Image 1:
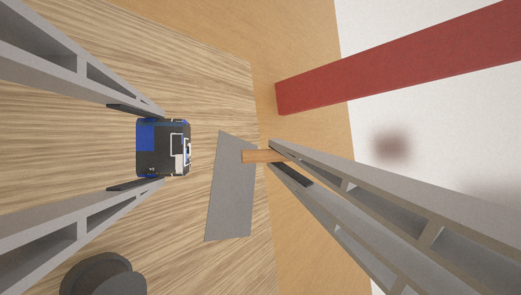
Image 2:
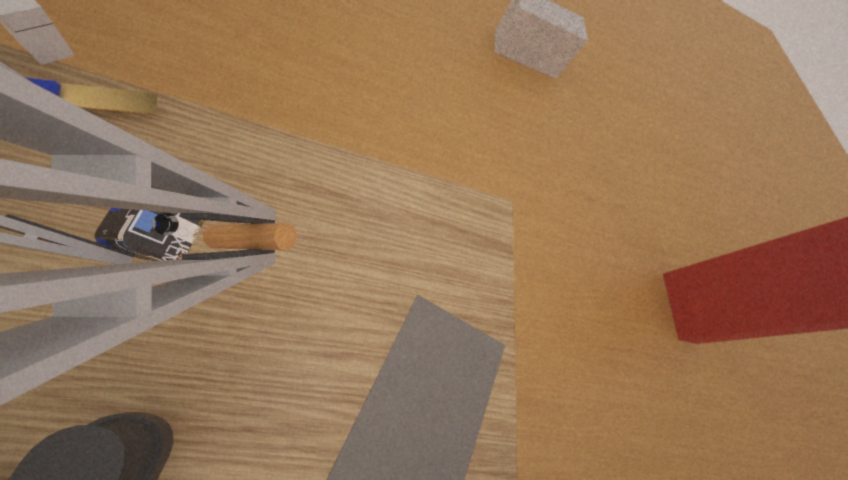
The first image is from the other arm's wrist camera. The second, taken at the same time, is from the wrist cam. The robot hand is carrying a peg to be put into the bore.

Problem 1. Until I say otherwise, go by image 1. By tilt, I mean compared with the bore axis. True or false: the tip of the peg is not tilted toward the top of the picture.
True
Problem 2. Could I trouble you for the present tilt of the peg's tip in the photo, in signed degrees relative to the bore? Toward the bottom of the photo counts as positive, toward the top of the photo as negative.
+2°
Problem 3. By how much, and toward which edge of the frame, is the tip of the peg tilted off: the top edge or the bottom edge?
2° toward the bottom edge
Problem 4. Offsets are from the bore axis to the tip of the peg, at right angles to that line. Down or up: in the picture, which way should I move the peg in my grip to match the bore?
up
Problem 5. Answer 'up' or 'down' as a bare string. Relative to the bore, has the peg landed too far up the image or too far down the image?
down
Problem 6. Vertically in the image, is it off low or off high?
Low
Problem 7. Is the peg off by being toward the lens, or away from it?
Away from the lens, 2.1 mm.
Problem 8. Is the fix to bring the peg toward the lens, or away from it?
Toward the lens, 2.1 mm.
